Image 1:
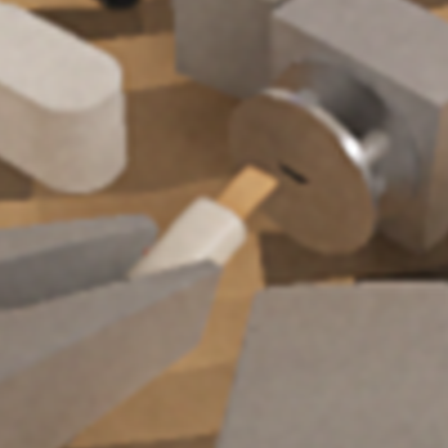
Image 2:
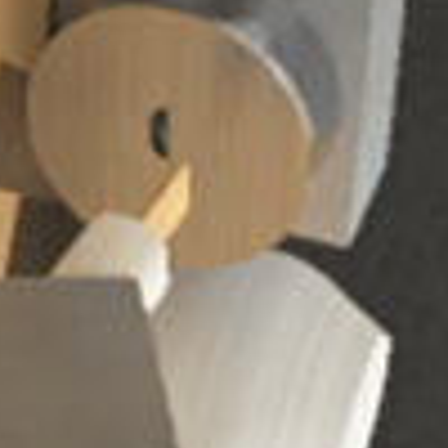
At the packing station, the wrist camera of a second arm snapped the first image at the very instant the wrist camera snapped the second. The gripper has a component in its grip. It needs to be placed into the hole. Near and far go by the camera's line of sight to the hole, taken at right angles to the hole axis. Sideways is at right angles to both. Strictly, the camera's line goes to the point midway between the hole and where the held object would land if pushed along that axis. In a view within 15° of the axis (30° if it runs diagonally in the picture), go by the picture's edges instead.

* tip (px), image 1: (263, 176)
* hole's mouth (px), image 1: (293, 175)
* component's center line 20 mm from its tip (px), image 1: (196, 246)
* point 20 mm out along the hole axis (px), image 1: (222, 232)
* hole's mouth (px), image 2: (159, 132)
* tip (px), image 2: (182, 184)
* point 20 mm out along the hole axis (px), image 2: (91, 229)
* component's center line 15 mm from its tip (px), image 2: (119, 268)
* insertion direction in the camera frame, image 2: [0.47, -0.64, 0.61]
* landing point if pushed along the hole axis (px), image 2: (208, 143)
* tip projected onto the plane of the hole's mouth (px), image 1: (294, 152)

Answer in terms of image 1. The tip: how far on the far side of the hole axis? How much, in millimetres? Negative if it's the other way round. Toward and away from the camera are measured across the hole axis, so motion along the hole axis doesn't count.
-5.0

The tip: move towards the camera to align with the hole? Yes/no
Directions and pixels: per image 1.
no

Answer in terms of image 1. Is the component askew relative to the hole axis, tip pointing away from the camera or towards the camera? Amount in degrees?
towards, 2 deg

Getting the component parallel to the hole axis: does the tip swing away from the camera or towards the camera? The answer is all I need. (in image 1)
away

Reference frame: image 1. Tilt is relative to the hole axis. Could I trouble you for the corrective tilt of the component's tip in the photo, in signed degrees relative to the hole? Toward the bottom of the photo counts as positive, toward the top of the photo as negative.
+6°

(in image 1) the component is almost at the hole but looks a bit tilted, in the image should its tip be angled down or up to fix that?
its tip should be angled down.

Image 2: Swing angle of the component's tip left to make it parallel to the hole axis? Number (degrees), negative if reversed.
3

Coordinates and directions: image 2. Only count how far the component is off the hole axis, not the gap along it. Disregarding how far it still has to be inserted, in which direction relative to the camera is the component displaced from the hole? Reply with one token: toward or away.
toward

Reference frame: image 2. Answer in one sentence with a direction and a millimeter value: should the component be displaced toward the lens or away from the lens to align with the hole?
It should be displaced 2.7 mm away from the lens.
